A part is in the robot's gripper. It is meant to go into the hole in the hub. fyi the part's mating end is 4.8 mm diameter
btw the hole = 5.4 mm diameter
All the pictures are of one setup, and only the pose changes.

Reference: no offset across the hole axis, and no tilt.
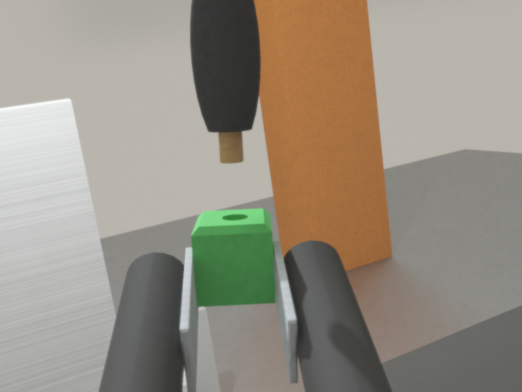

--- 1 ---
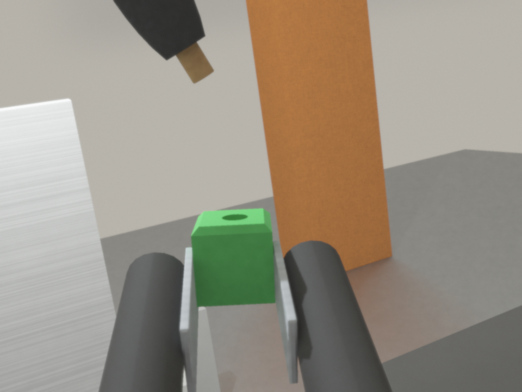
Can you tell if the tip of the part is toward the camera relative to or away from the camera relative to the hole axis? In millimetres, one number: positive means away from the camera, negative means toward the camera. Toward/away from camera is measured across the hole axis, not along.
-1.1

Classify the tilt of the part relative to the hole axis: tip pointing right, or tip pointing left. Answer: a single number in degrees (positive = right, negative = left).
29

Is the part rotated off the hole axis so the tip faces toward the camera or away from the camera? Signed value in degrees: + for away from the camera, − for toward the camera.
5
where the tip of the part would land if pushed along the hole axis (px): (213, 219)
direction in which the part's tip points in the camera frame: [0.51, 0.81, 0.29]
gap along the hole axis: 28.3 mm

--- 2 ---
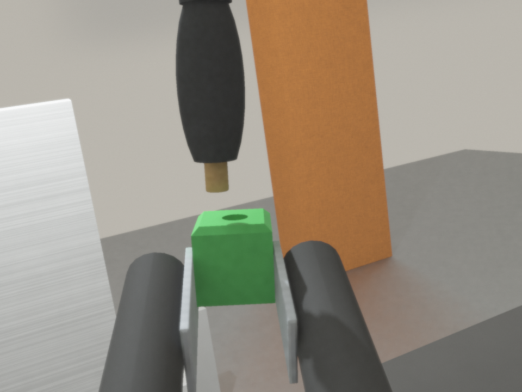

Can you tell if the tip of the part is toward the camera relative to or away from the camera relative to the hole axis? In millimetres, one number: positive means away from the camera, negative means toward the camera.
1.1

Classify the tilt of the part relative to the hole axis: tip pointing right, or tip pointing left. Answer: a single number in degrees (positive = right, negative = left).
0

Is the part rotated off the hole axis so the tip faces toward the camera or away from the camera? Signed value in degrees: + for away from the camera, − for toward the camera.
0
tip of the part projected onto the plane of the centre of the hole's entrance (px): (219, 216)
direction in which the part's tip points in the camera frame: [0.05, 0.98, 0.21]
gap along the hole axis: 5.5 mm

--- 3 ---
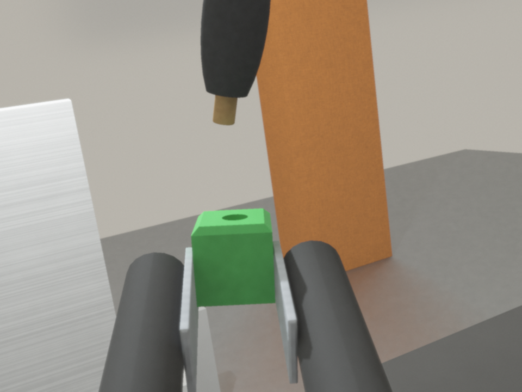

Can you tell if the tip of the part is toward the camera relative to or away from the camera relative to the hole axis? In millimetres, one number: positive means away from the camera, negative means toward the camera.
8.6

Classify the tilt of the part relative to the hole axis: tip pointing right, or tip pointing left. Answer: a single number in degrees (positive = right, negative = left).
-10

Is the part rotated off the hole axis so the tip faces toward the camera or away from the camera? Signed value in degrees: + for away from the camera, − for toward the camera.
9
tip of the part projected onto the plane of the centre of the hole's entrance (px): (228, 208)
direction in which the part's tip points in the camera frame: [-0.13, 0.93, 0.35]
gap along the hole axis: 18.7 mm

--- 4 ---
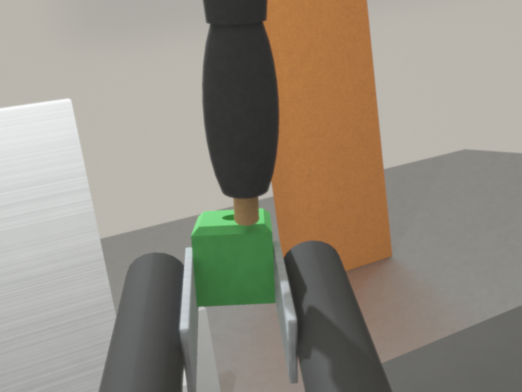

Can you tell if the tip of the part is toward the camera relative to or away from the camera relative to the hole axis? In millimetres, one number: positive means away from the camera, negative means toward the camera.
-8.2

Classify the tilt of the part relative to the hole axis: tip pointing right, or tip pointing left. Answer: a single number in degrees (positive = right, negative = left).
0

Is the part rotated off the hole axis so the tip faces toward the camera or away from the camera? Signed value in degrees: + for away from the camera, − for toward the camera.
11
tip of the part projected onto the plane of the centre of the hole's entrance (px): (247, 226)
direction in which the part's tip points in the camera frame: [0.04, 0.92, 0.39]
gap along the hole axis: 1.2 mm

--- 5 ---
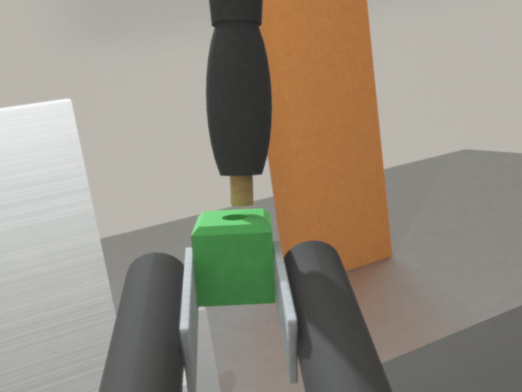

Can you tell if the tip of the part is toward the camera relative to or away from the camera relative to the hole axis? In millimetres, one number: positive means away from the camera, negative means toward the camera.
2.1

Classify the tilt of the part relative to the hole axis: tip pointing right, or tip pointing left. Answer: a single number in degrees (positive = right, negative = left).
-1

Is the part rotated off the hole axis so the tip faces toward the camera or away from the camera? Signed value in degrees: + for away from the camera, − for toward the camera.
-6
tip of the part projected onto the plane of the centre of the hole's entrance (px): (242, 214)
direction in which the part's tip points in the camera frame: [0.03, 1.00, 0.10]
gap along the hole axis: 2.0 mm

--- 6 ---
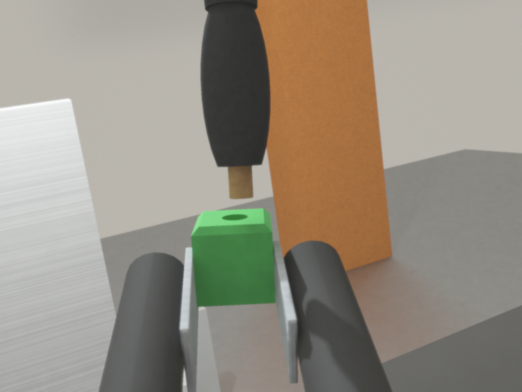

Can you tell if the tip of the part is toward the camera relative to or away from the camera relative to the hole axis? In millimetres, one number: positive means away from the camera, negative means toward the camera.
-3.8

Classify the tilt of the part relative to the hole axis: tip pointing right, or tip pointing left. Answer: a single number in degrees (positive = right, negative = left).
0

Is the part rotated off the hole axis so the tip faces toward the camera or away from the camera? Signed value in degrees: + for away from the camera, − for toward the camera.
-8
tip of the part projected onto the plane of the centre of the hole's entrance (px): (242, 221)
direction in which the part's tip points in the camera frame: [0.05, 1.00, 0.08]
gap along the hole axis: 4.7 mm

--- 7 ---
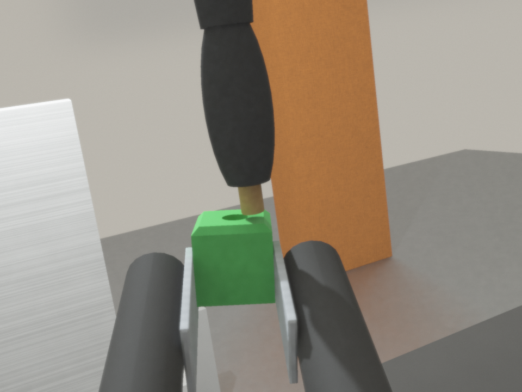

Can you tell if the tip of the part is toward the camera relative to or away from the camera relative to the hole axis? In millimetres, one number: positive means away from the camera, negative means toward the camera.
-0.9

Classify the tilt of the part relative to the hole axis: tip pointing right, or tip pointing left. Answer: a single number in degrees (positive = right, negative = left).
5

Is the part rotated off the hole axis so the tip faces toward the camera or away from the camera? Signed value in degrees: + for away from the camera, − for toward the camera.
2
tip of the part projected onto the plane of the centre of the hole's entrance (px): (253, 217)
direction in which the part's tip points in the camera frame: [0.13, 0.96, 0.24]
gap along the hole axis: 1.1 mm
